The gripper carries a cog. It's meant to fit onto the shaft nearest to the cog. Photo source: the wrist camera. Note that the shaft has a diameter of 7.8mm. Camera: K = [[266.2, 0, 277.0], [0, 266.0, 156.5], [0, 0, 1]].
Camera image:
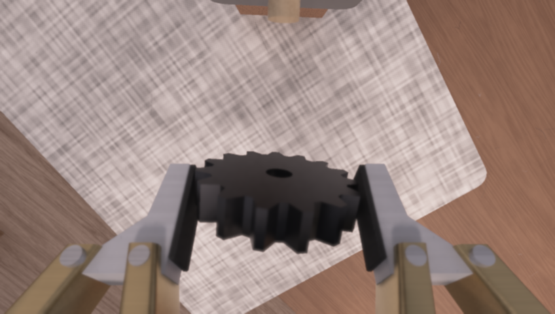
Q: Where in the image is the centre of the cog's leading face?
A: (279,172)
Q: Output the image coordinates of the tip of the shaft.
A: (283,19)
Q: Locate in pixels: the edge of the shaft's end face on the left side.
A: (267,19)
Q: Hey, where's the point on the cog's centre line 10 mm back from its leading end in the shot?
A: (275,203)
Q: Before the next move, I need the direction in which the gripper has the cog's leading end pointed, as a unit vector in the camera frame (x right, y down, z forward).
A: [0.10, -0.96, -0.27]
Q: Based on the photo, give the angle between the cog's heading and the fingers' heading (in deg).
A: 53
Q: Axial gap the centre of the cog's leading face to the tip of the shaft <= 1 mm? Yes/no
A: No
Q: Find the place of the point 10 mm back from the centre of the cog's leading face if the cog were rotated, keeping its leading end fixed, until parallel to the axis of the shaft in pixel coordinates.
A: (277,203)
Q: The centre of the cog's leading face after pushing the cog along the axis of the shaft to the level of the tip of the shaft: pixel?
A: (286,22)
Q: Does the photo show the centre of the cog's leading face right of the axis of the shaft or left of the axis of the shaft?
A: Right
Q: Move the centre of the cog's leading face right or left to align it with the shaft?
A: Left
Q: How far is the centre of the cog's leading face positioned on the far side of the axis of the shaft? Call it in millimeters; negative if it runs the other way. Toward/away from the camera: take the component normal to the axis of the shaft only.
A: 3.4
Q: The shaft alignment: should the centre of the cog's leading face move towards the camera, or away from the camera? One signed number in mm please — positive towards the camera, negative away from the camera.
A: 3.4
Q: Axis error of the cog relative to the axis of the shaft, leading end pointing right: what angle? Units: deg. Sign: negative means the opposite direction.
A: 4
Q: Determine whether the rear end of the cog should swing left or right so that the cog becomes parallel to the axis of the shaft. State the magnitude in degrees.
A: 4° right
